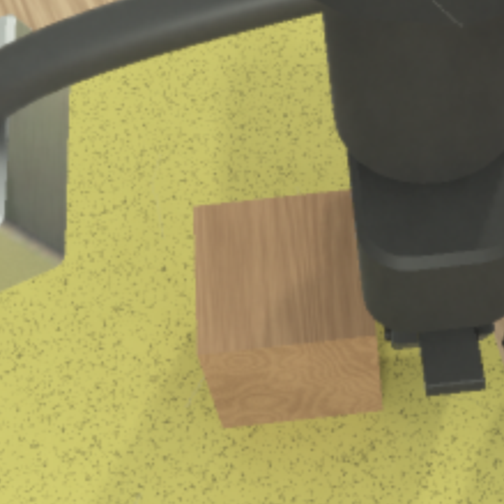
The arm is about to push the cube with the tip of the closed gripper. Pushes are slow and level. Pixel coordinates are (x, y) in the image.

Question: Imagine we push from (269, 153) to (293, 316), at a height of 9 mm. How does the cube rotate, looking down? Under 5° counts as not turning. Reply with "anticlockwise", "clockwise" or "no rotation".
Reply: no rotation
